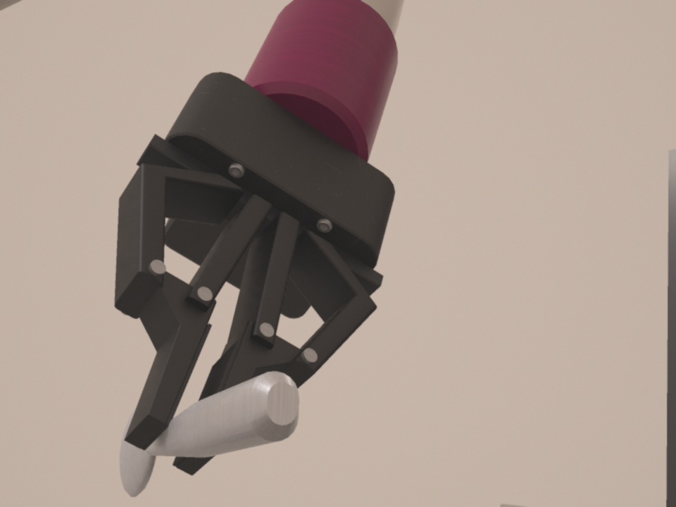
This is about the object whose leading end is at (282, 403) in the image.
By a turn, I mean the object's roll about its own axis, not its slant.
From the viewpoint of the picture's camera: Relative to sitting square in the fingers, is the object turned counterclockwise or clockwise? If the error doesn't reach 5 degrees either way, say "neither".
Counterclockwise
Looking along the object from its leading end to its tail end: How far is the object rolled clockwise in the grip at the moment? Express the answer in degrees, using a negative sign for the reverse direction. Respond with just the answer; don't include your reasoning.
-23.8
